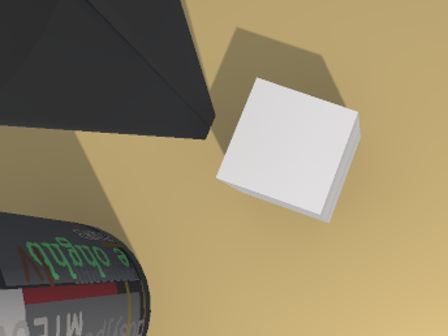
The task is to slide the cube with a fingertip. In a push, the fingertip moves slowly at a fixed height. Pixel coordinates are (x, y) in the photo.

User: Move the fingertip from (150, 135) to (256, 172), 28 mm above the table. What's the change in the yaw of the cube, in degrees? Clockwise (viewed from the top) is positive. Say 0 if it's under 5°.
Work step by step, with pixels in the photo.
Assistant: In the photo, it goes mostly right.
The center of mass is at (295, 155). Projected to the push's height, it's at (291, 149).
The push's line passes below the center of mass.
Pushing right, below the center of mass, turns it counterclockwise.
Answer: -13
